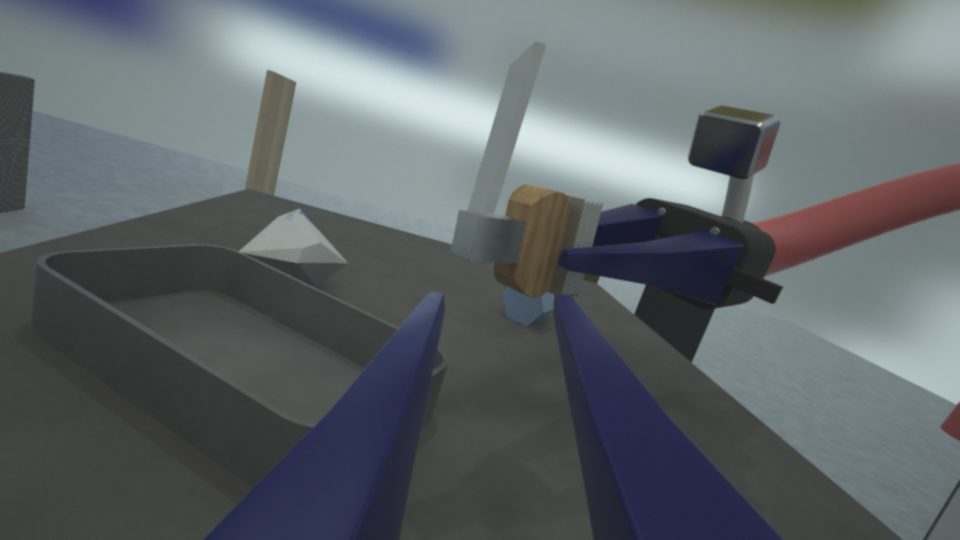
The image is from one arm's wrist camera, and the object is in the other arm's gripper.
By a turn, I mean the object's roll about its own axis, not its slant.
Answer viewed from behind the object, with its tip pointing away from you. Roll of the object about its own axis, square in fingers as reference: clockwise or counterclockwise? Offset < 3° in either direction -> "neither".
Clockwise
